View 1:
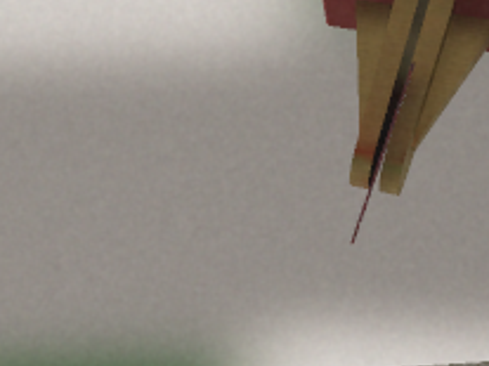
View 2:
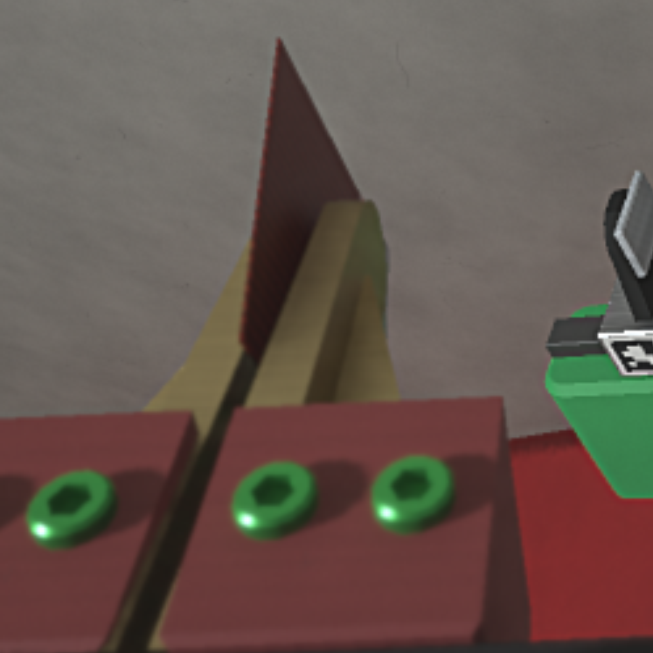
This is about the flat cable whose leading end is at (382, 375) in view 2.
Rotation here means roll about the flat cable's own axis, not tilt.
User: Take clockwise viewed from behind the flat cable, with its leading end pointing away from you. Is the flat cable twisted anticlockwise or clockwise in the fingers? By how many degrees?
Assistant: 4 degrees anticlockwise
